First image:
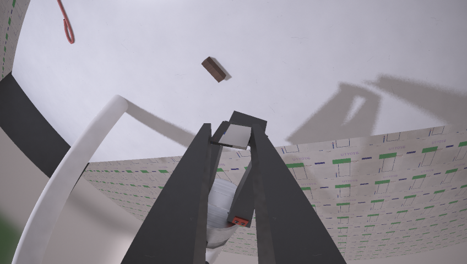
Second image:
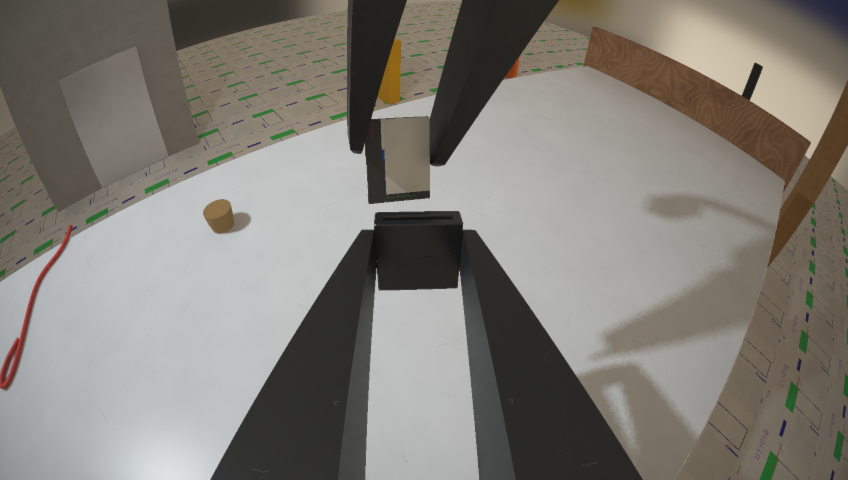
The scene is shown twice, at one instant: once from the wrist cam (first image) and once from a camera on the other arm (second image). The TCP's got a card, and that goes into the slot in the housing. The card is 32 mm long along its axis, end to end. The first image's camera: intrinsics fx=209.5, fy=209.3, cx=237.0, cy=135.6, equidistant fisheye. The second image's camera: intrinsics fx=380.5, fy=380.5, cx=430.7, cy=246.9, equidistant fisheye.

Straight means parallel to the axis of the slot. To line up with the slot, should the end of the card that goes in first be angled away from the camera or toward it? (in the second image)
away
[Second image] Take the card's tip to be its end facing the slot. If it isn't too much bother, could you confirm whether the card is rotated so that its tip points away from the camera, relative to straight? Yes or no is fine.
No
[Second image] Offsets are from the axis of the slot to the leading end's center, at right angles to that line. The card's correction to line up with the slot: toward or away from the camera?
Toward
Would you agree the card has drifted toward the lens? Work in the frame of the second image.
No
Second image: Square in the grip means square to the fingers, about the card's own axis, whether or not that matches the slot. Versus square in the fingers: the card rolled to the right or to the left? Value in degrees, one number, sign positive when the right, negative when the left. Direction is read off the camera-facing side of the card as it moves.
-3
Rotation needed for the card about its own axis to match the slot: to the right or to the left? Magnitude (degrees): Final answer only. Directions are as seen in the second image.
10° left
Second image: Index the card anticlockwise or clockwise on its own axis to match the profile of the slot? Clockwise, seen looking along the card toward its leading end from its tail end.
Clockwise
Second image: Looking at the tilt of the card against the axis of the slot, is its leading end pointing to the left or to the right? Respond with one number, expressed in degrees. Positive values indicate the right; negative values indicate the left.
1
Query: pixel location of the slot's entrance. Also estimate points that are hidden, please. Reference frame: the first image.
(242, 139)
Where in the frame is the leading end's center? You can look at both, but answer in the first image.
(238, 124)
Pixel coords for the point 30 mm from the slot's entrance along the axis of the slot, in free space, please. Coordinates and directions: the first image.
(233, 165)
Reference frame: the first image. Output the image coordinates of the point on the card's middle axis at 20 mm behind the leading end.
(231, 136)
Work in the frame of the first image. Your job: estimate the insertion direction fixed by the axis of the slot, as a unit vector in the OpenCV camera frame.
[0.22, -0.58, 0.78]
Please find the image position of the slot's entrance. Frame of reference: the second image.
(418, 217)
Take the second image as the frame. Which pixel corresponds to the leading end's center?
(399, 200)
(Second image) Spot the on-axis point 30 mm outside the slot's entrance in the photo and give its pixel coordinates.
(419, 137)
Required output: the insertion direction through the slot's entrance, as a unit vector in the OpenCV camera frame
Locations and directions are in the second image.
[-0.03, 0.82, 0.57]
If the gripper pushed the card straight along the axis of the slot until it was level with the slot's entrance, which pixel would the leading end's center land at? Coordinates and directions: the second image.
(399, 201)
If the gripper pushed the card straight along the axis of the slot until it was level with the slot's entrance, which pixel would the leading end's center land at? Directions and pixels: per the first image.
(238, 124)
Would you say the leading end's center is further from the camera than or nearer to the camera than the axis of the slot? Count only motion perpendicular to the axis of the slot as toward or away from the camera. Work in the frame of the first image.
Nearer
